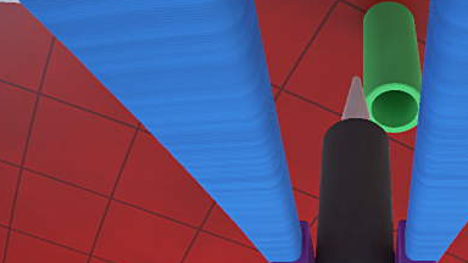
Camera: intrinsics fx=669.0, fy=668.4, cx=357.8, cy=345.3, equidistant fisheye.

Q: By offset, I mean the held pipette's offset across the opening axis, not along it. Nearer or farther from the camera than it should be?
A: nearer

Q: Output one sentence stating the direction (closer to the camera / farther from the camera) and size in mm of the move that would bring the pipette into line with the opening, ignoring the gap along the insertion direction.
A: Move it 11.8 mm farther from the camera.

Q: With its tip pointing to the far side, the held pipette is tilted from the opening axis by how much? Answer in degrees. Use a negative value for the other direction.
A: 0

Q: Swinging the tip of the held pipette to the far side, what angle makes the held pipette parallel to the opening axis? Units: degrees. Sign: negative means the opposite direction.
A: 0

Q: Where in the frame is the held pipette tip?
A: (356, 79)

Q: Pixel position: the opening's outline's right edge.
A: (418, 108)

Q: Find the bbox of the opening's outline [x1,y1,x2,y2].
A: [370, 89, 418, 127]

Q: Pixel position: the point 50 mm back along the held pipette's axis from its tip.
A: (355, 189)

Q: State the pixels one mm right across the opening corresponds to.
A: 3.2

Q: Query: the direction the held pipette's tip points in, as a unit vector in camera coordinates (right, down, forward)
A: [0.00, -0.83, 0.56]

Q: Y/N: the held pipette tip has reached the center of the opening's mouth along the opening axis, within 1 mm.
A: yes

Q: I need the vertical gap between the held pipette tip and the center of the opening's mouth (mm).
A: 0.1 mm

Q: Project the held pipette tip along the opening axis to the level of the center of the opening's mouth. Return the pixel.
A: (356, 78)

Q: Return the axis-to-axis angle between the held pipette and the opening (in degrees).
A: 0°
